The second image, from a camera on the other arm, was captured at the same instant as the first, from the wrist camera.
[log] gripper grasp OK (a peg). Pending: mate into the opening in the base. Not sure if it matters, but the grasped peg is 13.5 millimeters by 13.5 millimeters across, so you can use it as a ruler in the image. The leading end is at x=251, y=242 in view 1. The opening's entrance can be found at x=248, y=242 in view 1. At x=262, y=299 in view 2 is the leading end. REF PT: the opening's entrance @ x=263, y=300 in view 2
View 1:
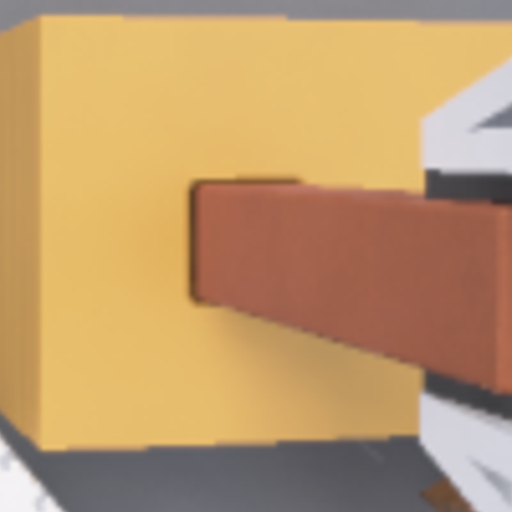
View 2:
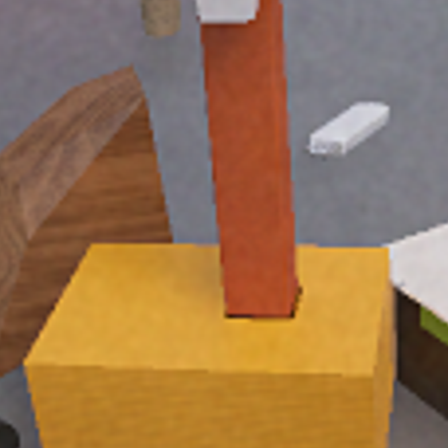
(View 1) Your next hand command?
It's lined up and straight, so slide it straight in.

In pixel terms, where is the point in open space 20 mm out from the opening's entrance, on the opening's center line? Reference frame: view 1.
x=301, y=251

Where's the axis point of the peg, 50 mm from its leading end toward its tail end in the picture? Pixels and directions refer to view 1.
x=406, y=268

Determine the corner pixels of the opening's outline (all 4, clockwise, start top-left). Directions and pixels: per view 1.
x=190, y=182, x=306, y=181, x=305, y=301, x=190, y=303

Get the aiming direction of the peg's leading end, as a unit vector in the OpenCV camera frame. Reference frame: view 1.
[-0.15, 0.00, 0.99]

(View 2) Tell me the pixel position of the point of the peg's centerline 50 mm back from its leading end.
x=245, y=73

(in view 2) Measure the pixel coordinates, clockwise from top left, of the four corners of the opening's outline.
x=236, y=282, x=301, y=283, x=293, y=319, x=224, y=317

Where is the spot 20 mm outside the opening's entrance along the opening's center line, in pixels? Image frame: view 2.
x=257, y=214

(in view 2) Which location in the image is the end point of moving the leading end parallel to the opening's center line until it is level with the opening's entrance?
x=262, y=300

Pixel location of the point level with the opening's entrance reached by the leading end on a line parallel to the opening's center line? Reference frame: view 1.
x=251, y=242
